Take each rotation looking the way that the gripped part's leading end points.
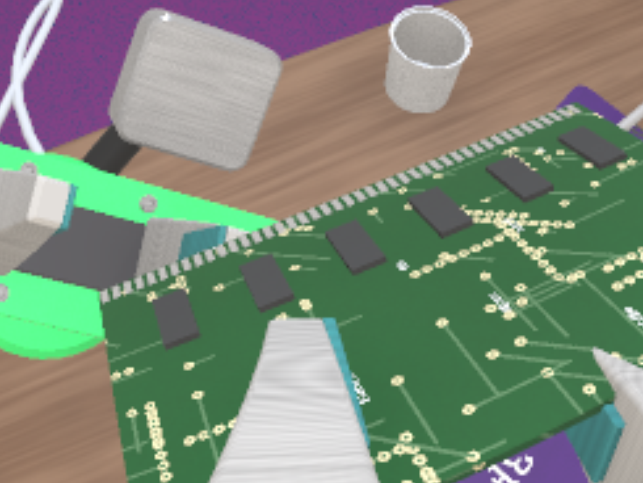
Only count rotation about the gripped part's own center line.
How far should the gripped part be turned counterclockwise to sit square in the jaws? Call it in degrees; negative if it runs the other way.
-19
